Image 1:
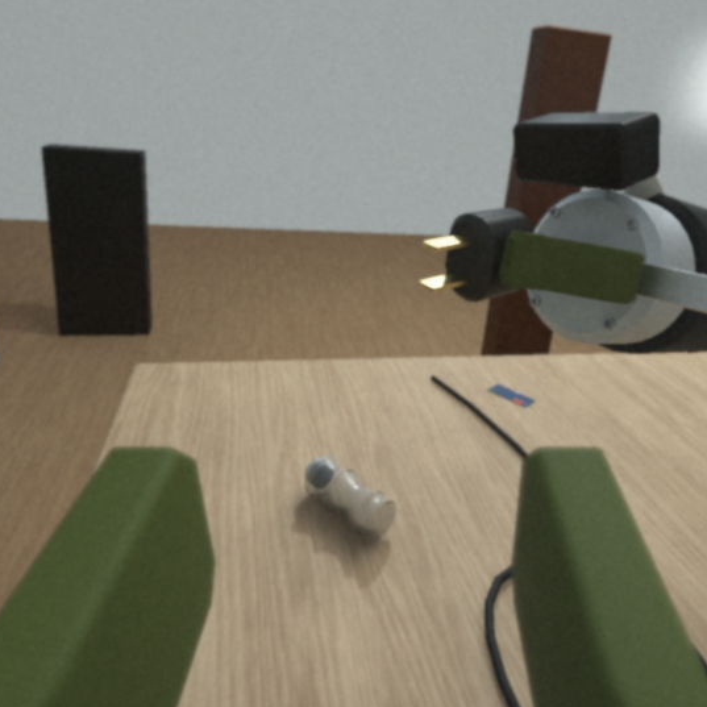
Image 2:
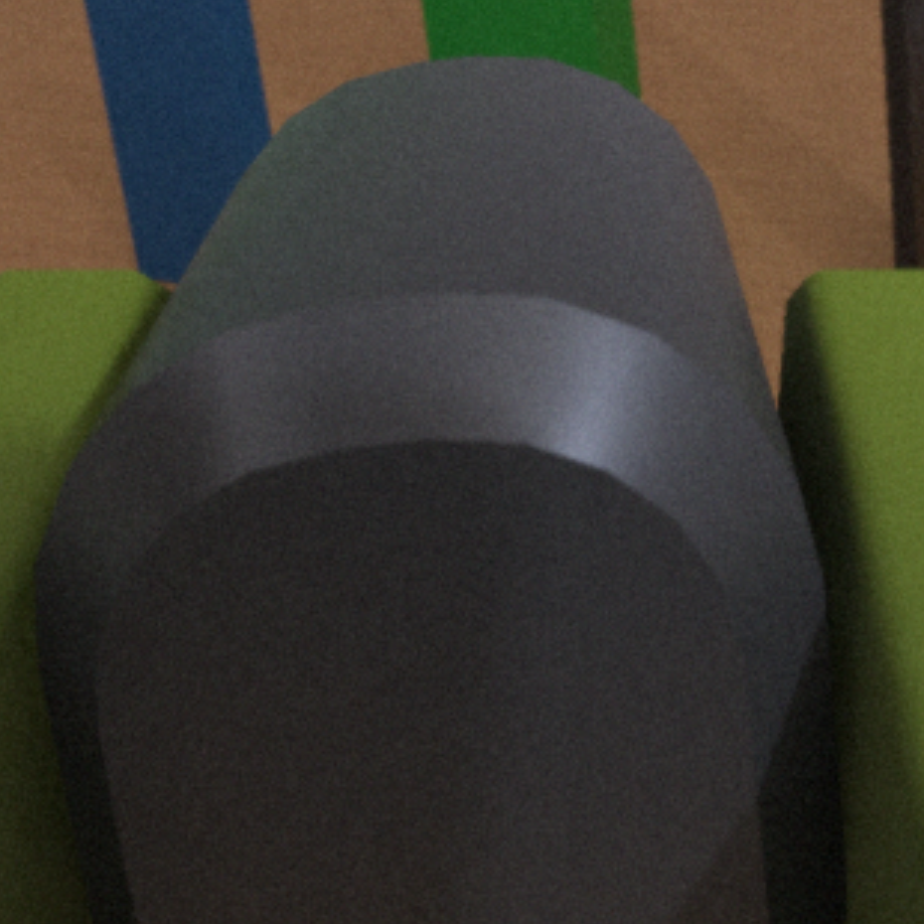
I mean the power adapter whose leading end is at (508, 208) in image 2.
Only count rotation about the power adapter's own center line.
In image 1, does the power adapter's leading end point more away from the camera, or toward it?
Toward
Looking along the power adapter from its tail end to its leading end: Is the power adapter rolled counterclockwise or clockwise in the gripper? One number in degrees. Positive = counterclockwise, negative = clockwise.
6
